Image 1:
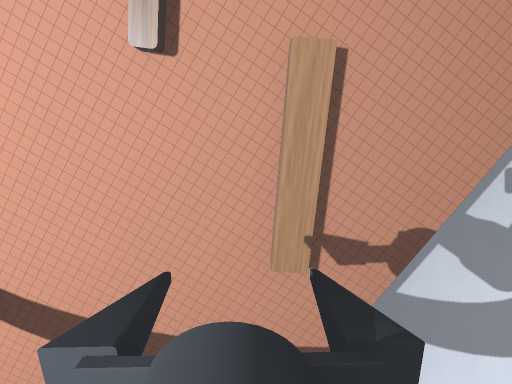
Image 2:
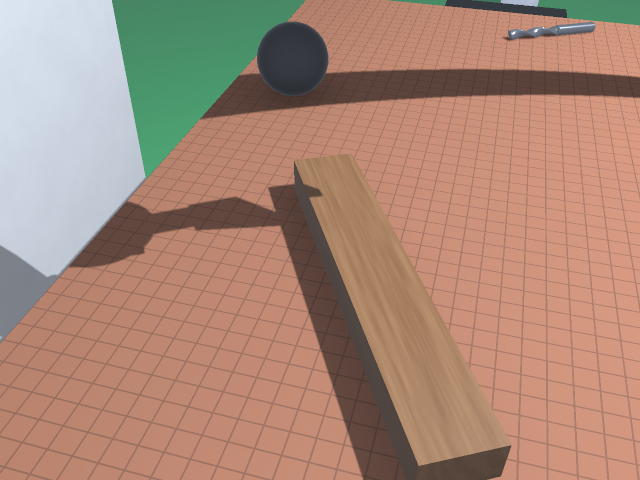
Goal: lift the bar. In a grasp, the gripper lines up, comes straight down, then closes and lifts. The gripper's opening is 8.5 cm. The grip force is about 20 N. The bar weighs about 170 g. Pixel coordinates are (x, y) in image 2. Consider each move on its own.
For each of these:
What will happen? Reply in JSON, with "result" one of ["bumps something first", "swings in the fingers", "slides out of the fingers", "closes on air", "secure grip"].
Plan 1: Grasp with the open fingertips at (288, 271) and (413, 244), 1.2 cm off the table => {"result": "secure grip"}
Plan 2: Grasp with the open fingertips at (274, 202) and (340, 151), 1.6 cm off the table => {"result": "slides out of the fingers"}
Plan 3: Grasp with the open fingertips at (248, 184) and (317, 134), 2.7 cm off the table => {"result": "closes on air"}
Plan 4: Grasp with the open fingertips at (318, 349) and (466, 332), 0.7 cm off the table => {"result": "secure grip"}
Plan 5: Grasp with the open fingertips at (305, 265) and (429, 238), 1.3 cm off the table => {"result": "secure grip"}
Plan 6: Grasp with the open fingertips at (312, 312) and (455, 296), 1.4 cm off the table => {"result": "secure grip"}
